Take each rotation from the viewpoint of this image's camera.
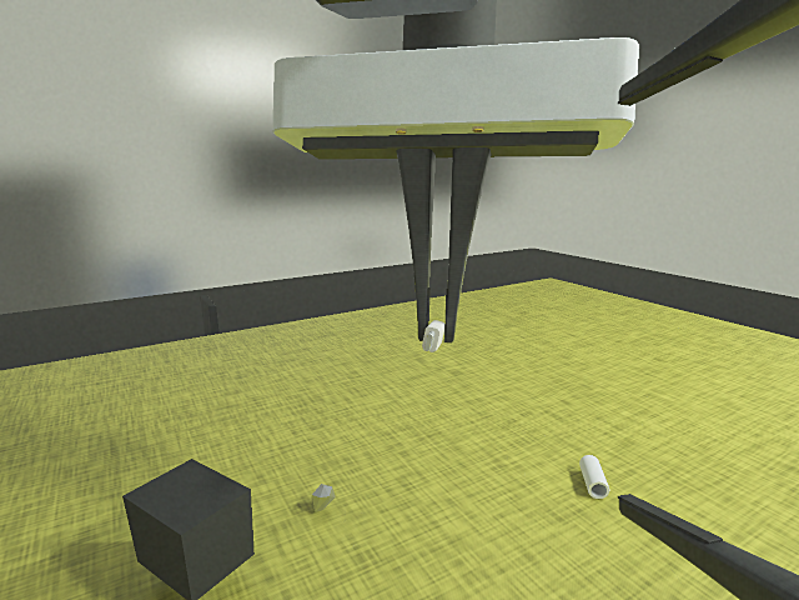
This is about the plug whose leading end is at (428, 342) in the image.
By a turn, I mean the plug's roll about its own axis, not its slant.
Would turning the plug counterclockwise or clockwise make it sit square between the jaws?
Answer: counterclockwise
